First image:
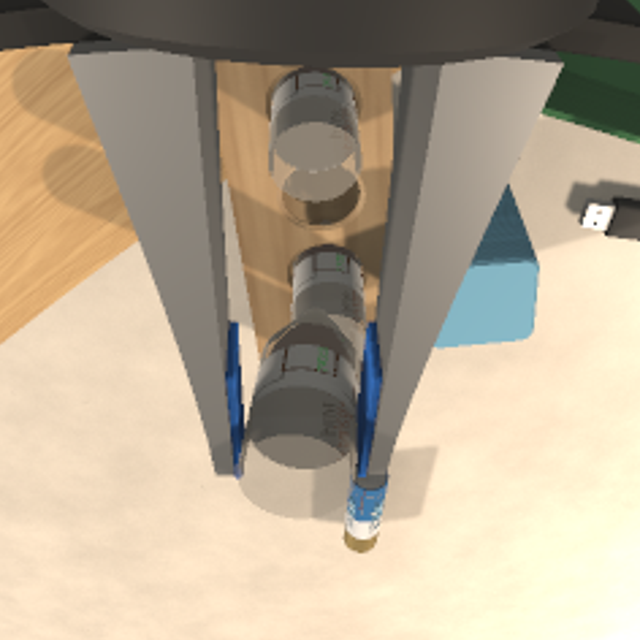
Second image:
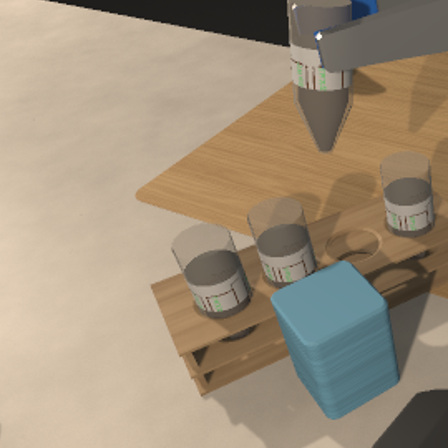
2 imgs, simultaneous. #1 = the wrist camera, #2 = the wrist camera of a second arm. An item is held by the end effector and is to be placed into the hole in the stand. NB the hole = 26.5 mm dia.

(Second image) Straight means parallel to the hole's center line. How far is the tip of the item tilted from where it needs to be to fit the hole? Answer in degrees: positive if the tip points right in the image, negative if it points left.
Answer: -9.2°

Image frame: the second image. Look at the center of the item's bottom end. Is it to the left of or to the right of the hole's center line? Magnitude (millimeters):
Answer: Left, 4 mm

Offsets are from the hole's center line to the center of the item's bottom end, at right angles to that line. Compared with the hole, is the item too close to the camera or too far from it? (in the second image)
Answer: Too far

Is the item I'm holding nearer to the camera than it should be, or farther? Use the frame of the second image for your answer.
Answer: It's farther than it should be.

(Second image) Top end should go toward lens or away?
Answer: toward
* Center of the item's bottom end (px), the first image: (316, 317)
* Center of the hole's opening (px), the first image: (321, 195)
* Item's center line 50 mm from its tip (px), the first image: (301, 433)
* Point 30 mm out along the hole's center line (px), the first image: (323, 249)
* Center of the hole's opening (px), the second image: (353, 244)
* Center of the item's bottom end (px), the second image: (325, 151)
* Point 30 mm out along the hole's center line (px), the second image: (344, 197)
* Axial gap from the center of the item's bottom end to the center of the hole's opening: 56 mm
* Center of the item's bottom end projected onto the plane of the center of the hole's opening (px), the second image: (345, 244)
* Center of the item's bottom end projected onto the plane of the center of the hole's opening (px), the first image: (314, 205)

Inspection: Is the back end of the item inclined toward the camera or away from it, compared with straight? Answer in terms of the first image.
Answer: The back end is inclined 10.8° toward the camera.
